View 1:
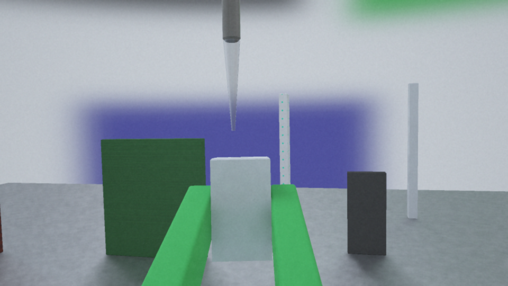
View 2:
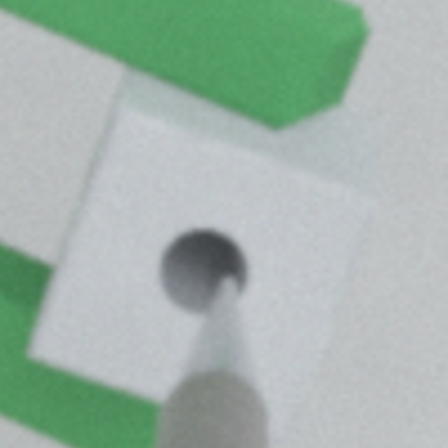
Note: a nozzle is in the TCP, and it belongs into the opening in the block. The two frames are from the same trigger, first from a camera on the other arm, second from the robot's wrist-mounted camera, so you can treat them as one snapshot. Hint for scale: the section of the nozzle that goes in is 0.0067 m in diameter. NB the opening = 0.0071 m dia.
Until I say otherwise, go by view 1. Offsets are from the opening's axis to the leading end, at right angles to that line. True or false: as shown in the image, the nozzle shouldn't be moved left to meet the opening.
True
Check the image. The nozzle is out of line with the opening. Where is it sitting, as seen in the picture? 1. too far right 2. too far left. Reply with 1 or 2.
2
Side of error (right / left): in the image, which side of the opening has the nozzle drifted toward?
Left
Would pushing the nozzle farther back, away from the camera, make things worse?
Yes
